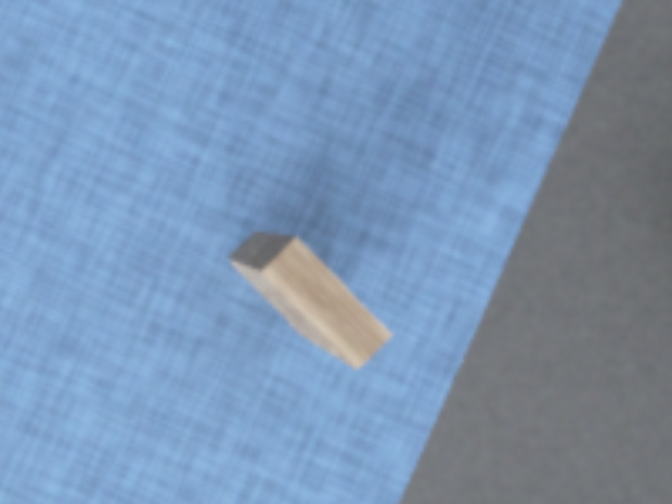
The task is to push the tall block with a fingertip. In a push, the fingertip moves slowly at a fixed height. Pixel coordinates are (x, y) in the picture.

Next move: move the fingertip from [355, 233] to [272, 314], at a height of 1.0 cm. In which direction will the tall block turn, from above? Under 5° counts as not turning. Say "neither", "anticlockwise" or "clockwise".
clockwise
